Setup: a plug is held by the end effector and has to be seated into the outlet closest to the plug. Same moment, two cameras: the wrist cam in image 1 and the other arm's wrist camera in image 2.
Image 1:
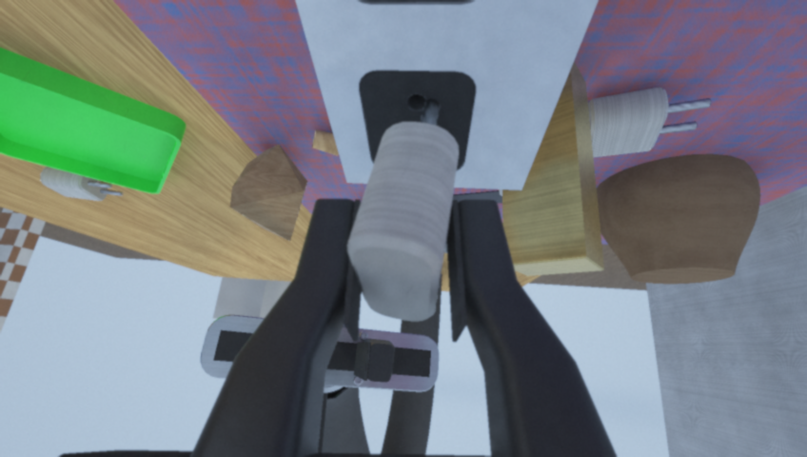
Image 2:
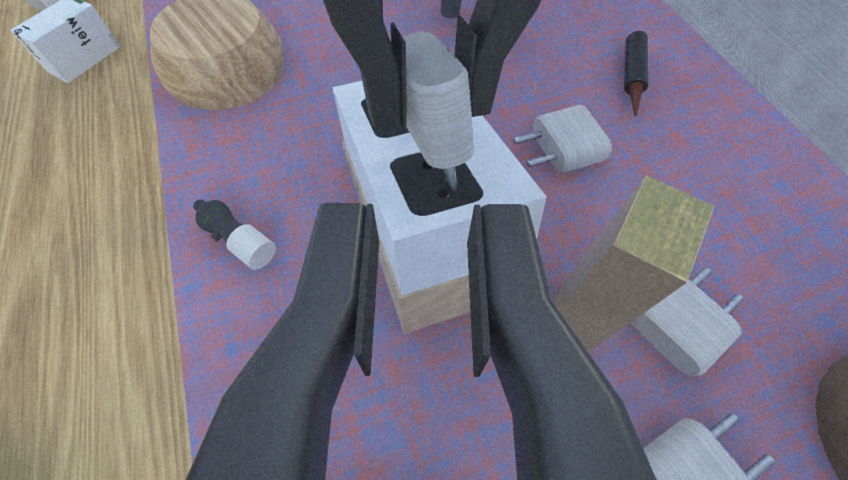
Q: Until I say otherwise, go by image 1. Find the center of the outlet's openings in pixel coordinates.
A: (417, 129)
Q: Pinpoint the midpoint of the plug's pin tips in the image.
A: (431, 131)
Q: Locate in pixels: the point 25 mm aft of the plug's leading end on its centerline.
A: (416, 197)
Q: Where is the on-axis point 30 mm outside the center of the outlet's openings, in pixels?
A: (409, 213)
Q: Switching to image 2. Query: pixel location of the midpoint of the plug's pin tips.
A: (444, 174)
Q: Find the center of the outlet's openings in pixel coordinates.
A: (434, 178)
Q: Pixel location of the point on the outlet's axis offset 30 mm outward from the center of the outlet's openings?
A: (432, 115)
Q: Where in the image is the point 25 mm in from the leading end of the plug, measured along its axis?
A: (435, 124)
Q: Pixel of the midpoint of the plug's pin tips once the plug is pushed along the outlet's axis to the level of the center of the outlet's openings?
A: (444, 175)
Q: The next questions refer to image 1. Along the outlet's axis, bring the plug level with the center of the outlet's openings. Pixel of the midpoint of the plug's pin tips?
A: (431, 129)
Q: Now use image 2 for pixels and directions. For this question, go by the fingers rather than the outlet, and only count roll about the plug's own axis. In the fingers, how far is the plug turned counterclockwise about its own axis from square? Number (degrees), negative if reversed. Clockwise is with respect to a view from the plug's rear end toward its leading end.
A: 2
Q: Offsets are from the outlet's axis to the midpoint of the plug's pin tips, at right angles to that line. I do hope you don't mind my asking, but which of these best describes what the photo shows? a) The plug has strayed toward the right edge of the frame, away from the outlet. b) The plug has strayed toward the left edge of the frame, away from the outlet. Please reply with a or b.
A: a
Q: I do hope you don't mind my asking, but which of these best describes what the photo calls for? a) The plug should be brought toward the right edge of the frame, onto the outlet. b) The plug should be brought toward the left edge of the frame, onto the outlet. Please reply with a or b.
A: b
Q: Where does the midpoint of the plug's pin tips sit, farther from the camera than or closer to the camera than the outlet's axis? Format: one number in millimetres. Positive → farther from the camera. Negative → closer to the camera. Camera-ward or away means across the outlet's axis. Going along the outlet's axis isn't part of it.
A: 1.4
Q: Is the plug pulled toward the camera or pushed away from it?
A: pushed
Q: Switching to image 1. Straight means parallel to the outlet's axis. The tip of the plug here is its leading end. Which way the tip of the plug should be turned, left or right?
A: It should be turned to the left.
